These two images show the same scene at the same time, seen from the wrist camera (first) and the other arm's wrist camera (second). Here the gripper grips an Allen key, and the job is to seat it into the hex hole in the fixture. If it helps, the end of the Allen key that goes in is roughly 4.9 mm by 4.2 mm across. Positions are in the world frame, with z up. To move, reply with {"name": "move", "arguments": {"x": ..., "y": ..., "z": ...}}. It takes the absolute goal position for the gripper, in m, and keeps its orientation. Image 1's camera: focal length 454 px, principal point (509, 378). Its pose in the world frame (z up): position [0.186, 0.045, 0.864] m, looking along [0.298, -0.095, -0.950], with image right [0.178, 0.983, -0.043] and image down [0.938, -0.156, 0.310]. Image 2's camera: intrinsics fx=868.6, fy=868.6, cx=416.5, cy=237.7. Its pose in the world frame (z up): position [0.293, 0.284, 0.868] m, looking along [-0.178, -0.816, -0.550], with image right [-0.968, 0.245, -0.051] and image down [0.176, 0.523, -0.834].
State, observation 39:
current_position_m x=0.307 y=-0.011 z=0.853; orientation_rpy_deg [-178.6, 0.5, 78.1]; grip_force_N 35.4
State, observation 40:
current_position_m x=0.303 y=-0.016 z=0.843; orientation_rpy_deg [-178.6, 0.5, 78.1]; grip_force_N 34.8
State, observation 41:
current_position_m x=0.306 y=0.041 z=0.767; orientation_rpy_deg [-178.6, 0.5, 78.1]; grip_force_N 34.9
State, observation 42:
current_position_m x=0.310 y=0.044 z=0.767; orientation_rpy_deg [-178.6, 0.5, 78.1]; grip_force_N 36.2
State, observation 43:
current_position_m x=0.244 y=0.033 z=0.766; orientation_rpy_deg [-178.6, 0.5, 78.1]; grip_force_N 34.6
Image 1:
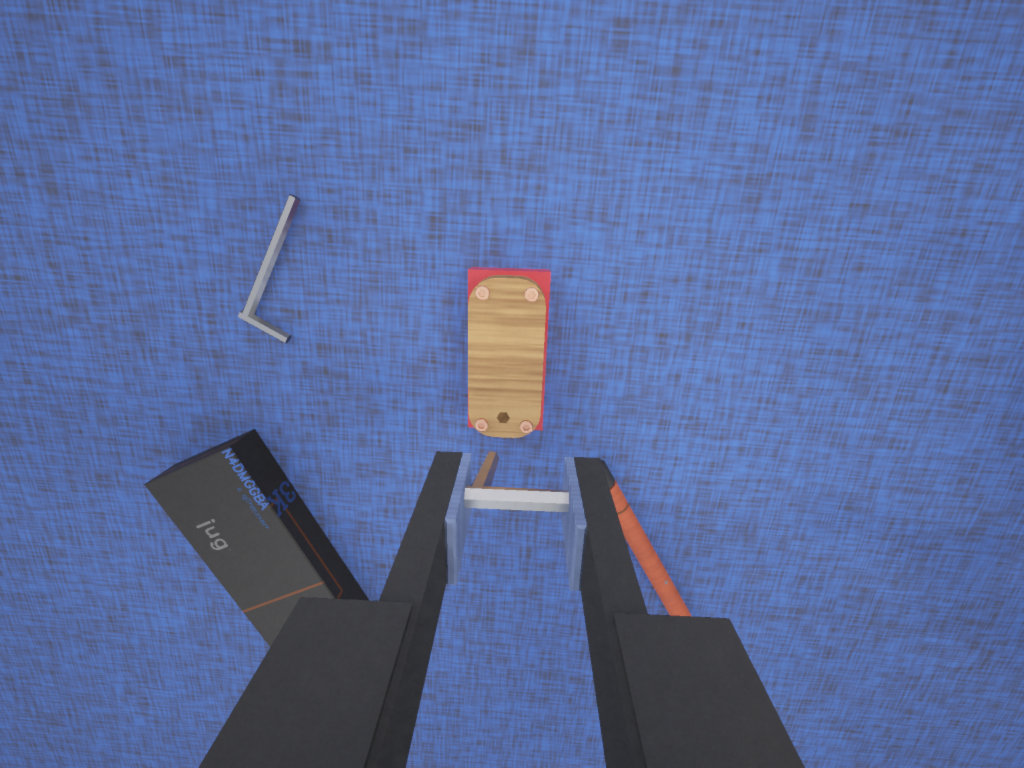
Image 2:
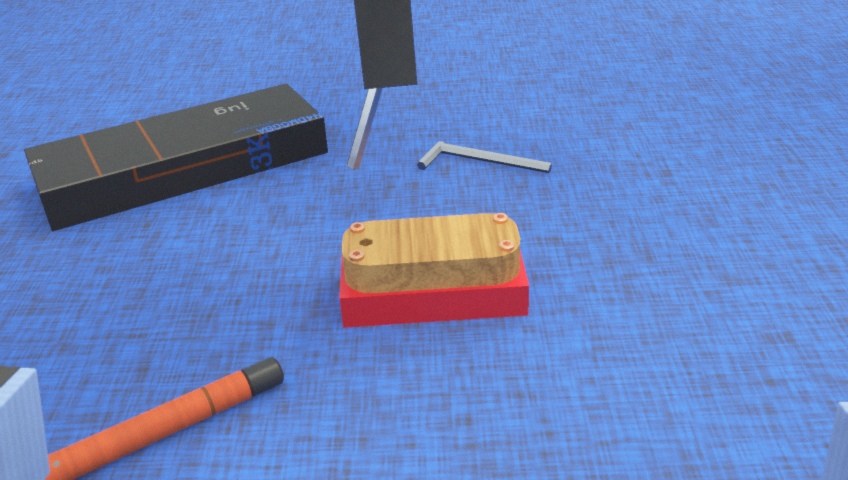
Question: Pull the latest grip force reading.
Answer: 34.6 N
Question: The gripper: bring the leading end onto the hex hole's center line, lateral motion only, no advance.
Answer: {"name": "move", "arguments": {"x": 0.242, "y": 0.035, "z": 0.766}}
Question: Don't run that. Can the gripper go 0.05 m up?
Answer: {"name": "move", "arguments": {"x": 0.244, "y": 0.033, "z": 0.816}}
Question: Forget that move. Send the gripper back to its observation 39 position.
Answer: {"name": "move", "arguments": {"x": 0.307, "y": -0.011, "z": 0.853}}
